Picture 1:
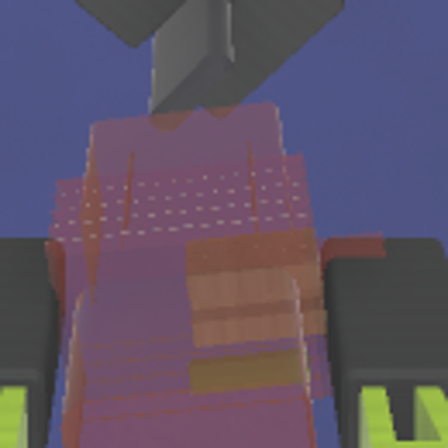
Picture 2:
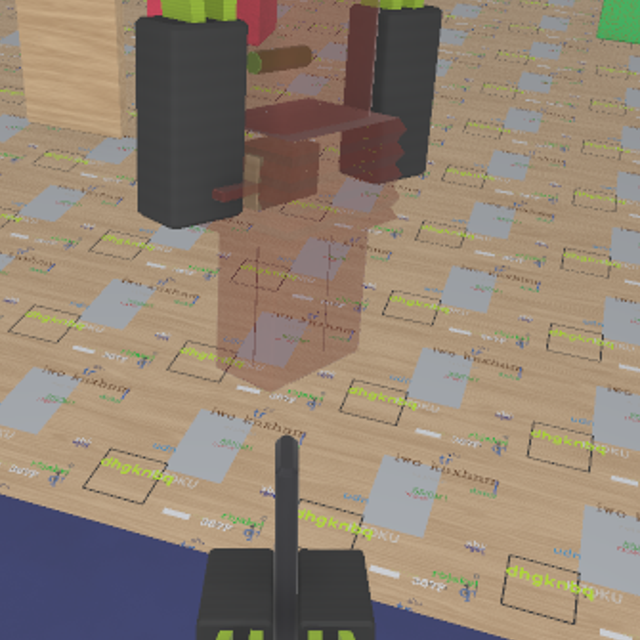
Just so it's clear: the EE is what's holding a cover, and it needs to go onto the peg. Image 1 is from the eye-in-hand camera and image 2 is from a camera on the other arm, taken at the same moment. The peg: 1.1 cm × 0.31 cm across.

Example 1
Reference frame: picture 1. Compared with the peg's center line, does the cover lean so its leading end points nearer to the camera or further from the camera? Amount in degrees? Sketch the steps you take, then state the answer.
Leading end at [189, 157]
30 mm back along its center line: [190, 320]
If it were straight, that would be at [187, 345]
The difference has a component of 23.7 px nearer to the camera
At about 11.34 px/mm, that's 23.7 / 11.34 = 2.1 mm
Its tail end leans asin(2.1 / 30) = 4° that way, so its leading end points further from the camera
Answer: further, 4 degrees
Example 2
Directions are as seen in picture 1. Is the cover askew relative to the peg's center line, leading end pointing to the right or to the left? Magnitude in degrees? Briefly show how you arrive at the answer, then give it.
Leading end at [189, 157]
30 mm back along its center line: [190, 320]
If it were straight, that would be at [187, 345]
The difference has a component of 1.8 px to the right
At about 12.95 px/mm, that's 1.8 / 12.95 = 0.1 mm
Its tail end leans asin(0.1 / 30) = 0° that way
Answer: 0 degrees
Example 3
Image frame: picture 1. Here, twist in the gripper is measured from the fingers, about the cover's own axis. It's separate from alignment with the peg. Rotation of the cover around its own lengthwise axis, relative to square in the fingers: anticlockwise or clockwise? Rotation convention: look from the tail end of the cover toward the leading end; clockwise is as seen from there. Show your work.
Across its leading end, its midline runs from [97, 167] to [282, 147]
Square in the fingers, that would run from [96, 157] to [283, 157]
So it's rolled about 7° anticlockwise
Answer: anticlockwise
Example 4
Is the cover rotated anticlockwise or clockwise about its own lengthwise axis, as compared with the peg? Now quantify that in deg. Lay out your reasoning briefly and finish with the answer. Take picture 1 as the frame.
Across its leading end, its midline runs from [97, 167] to [282, 147]
Matched to the peg, that would run from [128, 222] to [252, 92]
So it's rolled about 41° clockwise
Answer: clockwise, 41 degrees
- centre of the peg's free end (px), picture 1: [190, 95]
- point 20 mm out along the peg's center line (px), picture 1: [189, 195]
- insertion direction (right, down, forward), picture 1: [0.02, -0.27, 0.96]
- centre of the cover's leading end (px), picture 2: [288, 359]
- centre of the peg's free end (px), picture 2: [286, 451]
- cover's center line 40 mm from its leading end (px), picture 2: [306, 38]
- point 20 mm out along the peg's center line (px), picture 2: [287, 310]
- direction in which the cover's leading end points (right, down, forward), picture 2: [-0.05, 0.91, 0.40]
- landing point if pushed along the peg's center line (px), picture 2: [288, 451]
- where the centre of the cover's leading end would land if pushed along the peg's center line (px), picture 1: [190, 93]
